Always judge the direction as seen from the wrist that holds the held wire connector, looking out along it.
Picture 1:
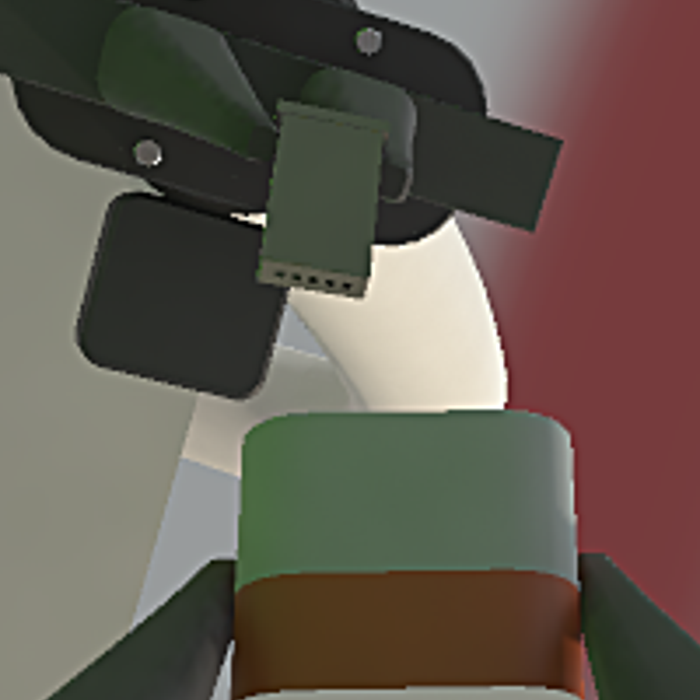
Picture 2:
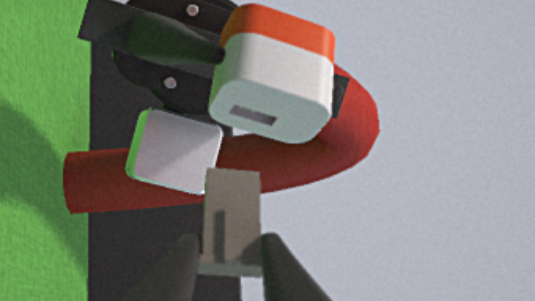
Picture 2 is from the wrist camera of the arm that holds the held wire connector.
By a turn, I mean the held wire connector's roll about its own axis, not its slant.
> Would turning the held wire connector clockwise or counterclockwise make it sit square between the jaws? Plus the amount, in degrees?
counterclockwise, 8°
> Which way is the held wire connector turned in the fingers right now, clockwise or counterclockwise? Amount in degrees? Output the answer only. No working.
clockwise, 8°
